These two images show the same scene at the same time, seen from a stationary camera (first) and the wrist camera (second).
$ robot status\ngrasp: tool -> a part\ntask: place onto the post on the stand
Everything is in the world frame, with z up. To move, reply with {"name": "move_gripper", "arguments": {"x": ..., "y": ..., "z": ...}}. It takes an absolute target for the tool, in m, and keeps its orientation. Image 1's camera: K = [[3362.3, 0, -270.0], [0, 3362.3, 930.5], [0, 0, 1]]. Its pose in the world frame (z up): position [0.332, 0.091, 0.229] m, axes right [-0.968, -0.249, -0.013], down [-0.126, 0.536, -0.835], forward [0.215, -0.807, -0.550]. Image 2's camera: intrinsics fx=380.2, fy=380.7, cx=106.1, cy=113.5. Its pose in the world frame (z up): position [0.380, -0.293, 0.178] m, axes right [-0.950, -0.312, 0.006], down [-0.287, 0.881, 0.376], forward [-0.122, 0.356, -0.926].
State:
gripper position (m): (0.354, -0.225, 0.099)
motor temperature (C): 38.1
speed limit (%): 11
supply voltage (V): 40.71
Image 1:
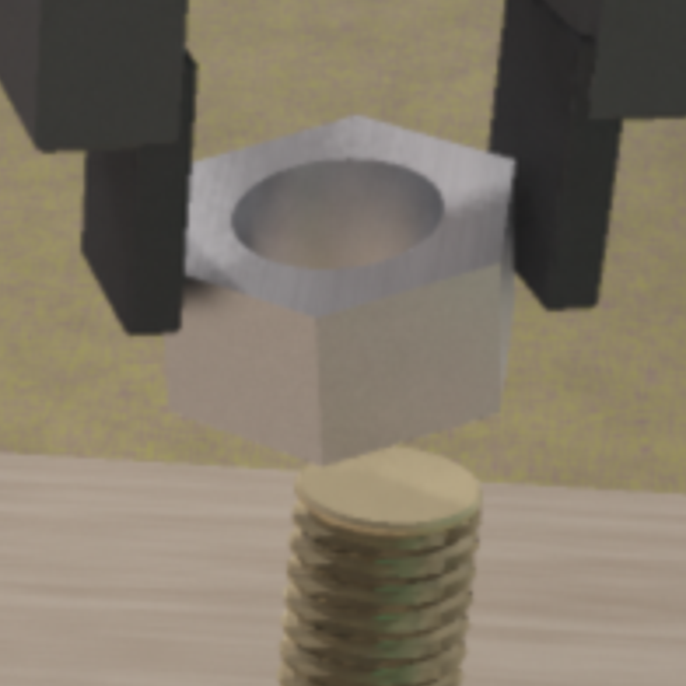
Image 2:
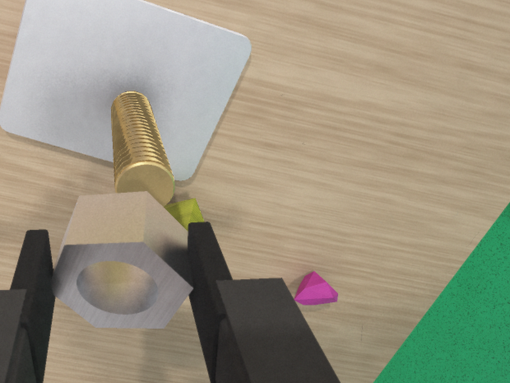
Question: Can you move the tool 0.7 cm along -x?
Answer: {"name": "move_gripper", "arguments": {"x": 0.347, "y": -0.225, "z": 0.099}}
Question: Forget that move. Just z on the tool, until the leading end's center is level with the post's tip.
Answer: {"name": "move_gripper", "arguments": {"x": 0.354, "y": -0.225, "z": 0.083}}
